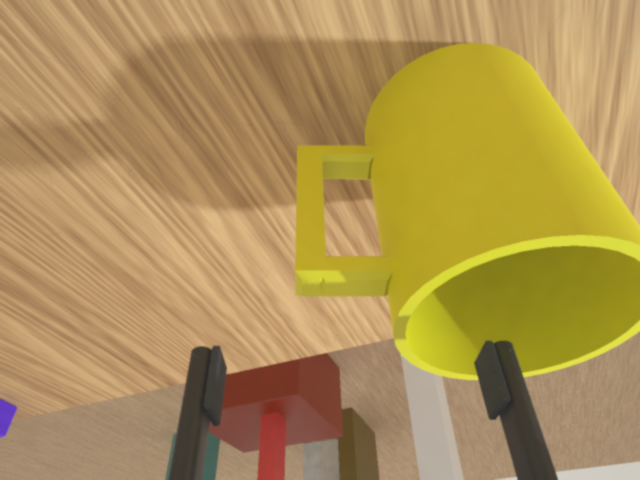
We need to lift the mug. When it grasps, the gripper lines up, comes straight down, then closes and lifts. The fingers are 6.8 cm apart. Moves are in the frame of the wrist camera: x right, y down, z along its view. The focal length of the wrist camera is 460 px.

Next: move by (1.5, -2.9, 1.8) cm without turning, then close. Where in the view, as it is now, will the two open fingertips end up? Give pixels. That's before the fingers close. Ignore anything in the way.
(285, 246) and (507, 242)

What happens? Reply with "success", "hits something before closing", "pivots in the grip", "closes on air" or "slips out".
success

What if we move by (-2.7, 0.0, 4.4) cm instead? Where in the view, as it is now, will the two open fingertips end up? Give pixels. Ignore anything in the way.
(174, 325) and (362, 321)

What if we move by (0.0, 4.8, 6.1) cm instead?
(255, 438) and (426, 434)

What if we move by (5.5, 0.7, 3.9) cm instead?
(405, 348) and (597, 344)
